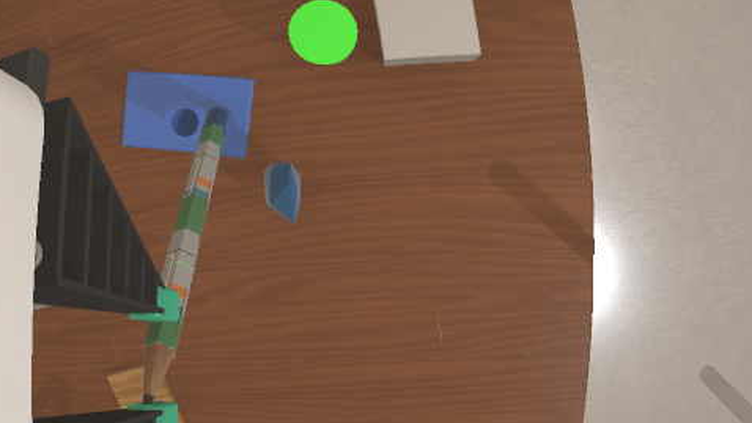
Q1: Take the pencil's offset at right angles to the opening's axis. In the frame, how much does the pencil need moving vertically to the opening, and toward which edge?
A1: 3.5 mm, toward the bottom edge

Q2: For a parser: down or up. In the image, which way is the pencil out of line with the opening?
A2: up

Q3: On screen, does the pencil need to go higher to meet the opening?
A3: No

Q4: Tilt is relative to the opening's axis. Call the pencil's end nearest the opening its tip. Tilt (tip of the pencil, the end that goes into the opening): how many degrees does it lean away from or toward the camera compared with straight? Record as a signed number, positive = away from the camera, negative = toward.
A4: 9°

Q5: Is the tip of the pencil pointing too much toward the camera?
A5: No

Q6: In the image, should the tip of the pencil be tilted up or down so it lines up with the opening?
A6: down

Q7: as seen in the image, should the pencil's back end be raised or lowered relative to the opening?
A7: it should be raised.

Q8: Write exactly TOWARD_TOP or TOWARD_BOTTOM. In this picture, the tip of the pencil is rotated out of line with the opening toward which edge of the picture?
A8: TOWARD_TOP

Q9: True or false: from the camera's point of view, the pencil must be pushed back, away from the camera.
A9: True

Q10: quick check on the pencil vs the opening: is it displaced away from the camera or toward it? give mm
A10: toward the camera, 19.5 mm

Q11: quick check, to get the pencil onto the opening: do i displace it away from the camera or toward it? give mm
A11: away from the camera, 19.5 mm
